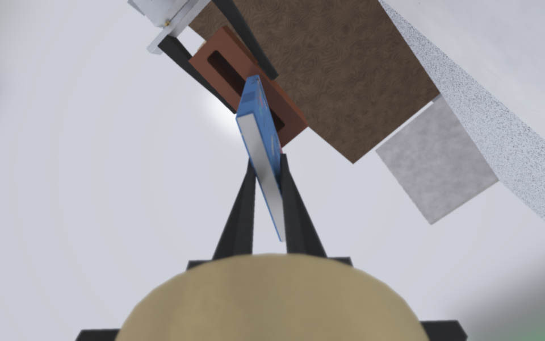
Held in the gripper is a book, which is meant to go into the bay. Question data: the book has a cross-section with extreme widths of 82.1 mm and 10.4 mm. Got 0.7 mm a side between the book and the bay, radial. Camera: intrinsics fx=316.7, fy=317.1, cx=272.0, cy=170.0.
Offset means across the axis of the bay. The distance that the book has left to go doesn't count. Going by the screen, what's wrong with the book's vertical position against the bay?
It's low

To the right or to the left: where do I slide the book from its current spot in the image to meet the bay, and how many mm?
To the left, 16.3 mm

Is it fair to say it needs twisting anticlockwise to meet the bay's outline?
Yes

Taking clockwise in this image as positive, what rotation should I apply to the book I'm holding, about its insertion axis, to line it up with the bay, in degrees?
-24.9°

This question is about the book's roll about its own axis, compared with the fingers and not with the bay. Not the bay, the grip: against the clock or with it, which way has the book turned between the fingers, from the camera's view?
against
